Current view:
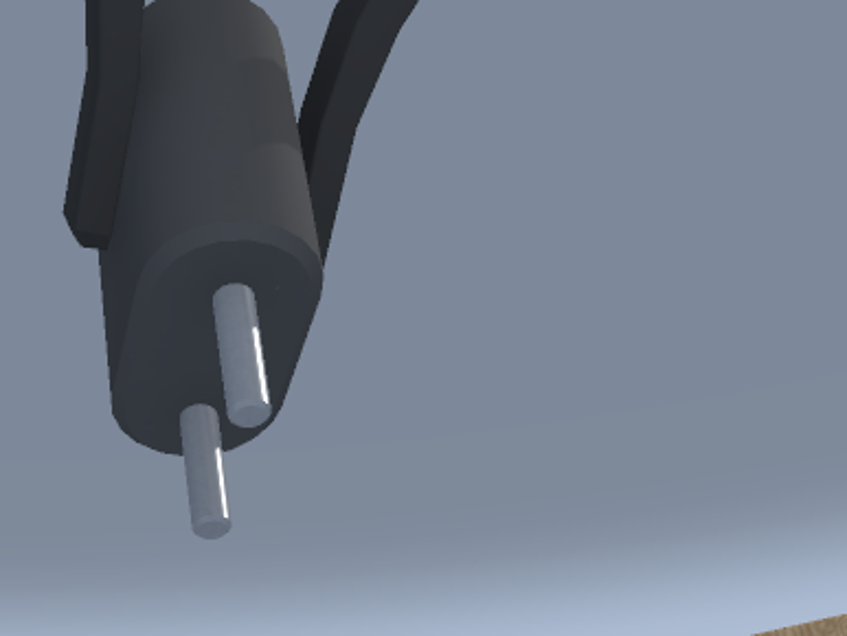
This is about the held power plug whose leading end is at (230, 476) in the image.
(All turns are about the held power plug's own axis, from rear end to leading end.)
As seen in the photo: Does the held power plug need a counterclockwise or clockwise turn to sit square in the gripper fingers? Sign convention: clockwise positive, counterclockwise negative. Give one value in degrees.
5.7
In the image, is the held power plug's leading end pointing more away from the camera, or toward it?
Toward
